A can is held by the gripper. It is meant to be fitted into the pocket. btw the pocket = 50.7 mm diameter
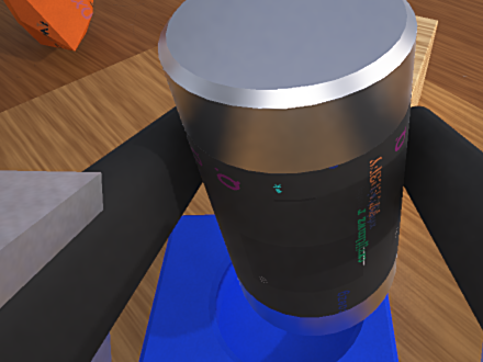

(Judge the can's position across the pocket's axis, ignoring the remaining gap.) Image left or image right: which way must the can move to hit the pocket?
Image left

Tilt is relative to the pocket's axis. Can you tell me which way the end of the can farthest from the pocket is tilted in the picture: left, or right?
Left

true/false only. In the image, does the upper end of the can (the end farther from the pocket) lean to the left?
true

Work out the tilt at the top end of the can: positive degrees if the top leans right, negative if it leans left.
-6°
